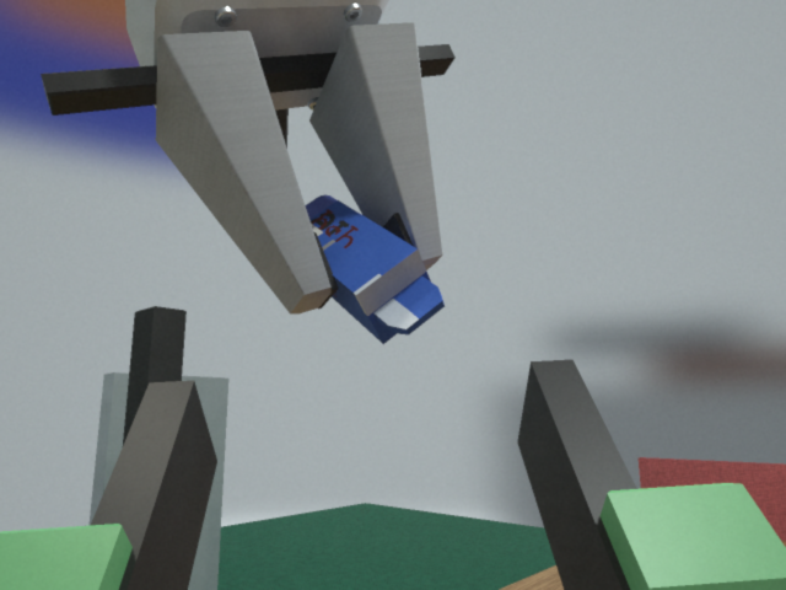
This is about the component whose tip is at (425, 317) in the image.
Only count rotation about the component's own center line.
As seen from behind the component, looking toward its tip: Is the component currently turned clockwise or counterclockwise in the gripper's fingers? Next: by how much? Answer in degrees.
clockwise, 24 degrees
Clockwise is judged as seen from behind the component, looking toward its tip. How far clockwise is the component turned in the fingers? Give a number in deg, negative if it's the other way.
+24
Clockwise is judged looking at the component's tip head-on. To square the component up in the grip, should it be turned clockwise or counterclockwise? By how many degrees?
clockwise, 24 degrees
